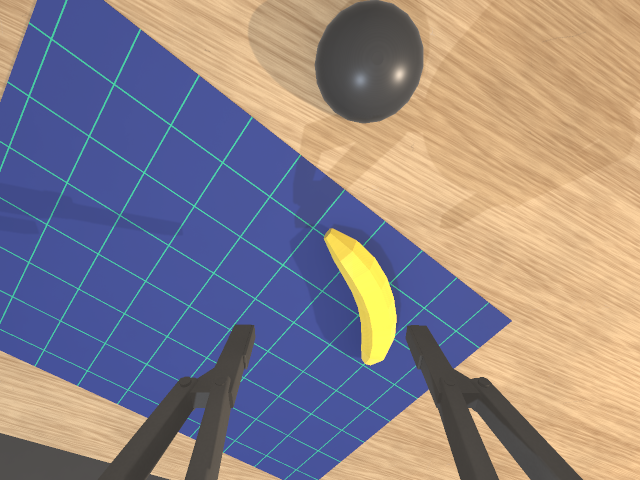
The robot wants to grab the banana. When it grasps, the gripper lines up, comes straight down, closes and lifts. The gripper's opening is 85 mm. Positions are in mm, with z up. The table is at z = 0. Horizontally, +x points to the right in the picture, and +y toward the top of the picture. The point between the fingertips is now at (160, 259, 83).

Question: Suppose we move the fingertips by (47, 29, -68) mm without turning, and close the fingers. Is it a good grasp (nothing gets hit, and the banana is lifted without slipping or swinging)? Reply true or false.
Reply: false
